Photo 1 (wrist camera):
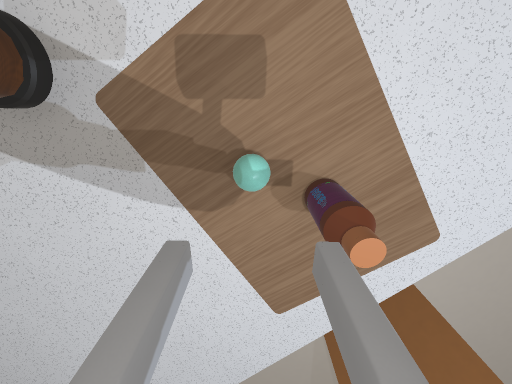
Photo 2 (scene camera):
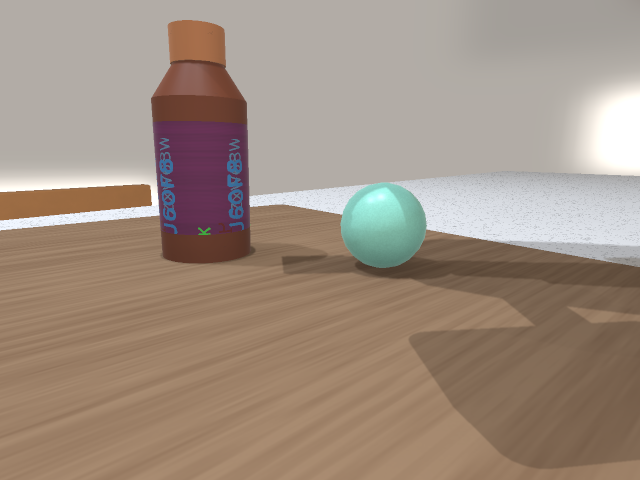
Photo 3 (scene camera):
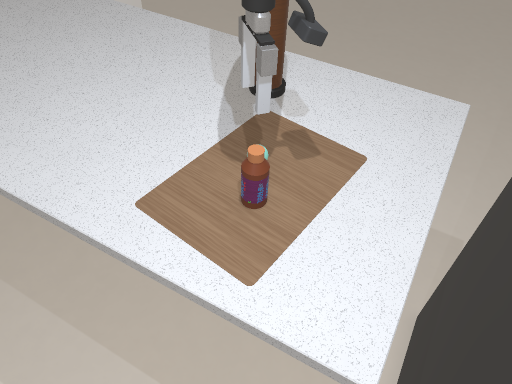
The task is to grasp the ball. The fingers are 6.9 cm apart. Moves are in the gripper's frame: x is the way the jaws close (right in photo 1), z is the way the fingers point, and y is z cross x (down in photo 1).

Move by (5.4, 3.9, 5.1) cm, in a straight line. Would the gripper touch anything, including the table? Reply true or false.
true

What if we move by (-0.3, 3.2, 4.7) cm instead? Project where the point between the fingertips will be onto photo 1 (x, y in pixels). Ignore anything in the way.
(250, 253)

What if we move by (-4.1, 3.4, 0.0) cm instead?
(186, 302)
